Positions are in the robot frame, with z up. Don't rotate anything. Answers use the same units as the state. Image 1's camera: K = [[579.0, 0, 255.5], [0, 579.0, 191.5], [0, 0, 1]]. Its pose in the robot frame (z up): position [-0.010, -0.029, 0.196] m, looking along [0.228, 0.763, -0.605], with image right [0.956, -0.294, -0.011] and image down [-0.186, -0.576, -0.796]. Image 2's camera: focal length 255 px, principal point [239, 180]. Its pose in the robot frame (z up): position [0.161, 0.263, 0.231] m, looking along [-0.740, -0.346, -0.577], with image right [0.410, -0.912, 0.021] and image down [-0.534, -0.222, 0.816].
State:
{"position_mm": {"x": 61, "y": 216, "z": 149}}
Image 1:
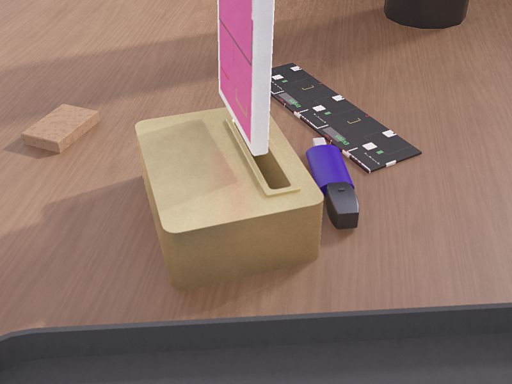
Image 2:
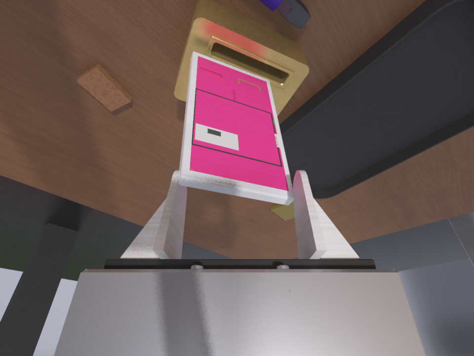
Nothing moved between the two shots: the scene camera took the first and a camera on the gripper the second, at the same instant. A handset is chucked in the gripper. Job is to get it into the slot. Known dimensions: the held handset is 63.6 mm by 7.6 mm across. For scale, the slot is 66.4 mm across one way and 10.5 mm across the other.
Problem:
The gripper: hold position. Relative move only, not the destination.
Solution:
{"x": 0, "y": 0, "z": 0}
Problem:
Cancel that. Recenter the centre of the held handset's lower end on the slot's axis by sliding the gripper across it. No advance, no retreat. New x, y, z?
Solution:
{"x": 66, "y": 201, "z": 149}
